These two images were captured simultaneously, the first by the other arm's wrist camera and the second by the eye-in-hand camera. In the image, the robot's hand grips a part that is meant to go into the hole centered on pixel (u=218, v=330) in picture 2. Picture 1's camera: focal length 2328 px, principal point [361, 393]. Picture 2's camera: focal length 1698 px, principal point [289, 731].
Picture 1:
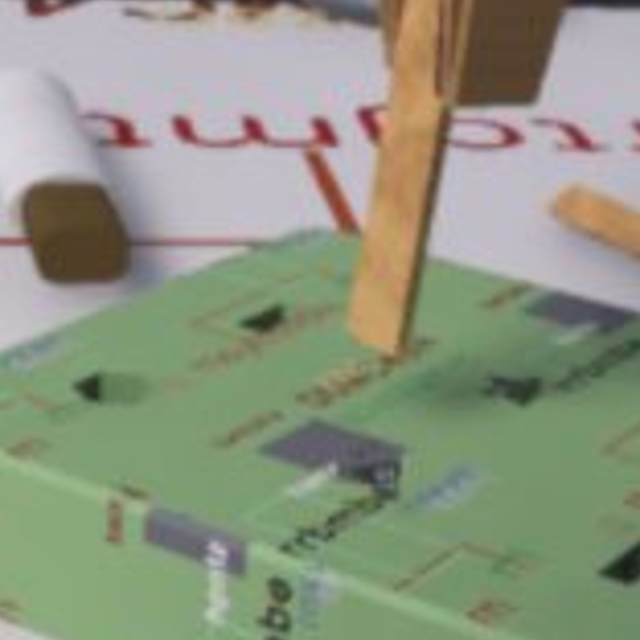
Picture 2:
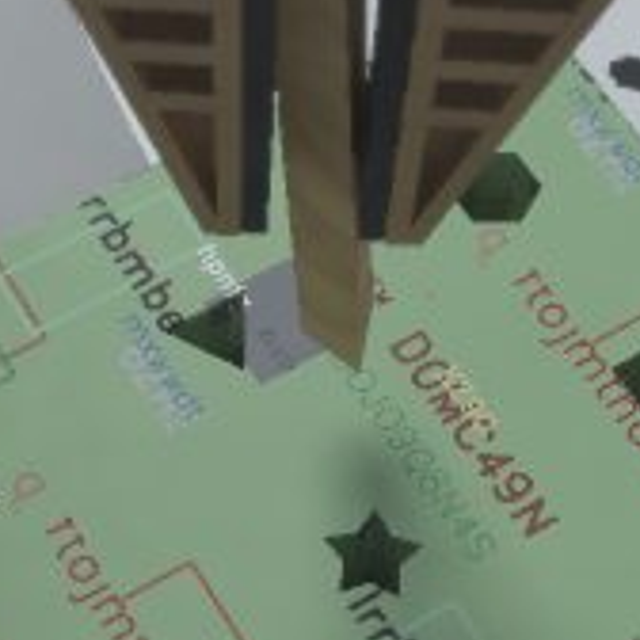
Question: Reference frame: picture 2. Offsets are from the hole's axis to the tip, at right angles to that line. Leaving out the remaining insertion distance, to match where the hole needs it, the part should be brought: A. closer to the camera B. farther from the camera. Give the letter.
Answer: B
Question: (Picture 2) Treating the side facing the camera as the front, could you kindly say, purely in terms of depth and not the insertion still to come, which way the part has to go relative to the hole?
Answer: Toward the back
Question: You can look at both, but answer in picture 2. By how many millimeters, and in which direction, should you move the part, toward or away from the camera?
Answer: 6.4 mm away from the camera
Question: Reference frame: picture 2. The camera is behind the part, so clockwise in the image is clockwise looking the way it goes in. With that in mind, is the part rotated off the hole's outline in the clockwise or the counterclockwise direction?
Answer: It's rotated off in the clockwise direction.
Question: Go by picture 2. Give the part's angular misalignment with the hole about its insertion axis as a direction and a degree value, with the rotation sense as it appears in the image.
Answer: clockwise 11.8 deg
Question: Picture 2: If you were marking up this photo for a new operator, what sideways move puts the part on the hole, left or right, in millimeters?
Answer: Left, 12.5 mm
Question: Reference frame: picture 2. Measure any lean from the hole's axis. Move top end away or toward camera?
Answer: away
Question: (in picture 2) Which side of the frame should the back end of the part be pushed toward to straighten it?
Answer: Right
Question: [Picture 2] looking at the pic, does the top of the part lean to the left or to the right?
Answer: left
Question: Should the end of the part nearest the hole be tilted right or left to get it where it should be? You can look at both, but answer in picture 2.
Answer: left
